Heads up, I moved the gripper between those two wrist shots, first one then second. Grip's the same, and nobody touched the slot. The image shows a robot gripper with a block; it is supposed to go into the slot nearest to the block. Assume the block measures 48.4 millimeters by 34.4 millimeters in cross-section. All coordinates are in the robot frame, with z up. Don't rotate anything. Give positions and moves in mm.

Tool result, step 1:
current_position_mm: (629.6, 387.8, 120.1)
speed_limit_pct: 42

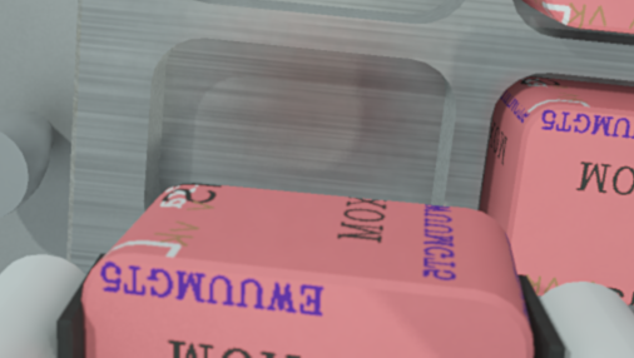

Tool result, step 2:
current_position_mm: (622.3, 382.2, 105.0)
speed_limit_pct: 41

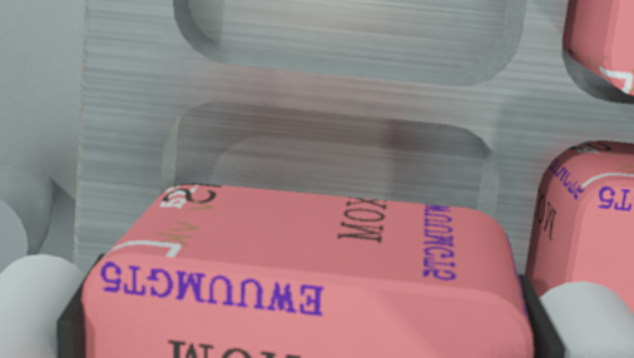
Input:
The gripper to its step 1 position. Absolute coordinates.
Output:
(629.6, 387.8, 120.1)
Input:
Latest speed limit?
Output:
41%
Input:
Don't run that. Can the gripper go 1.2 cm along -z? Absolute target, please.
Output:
(622.3, 382.2, 93.0)
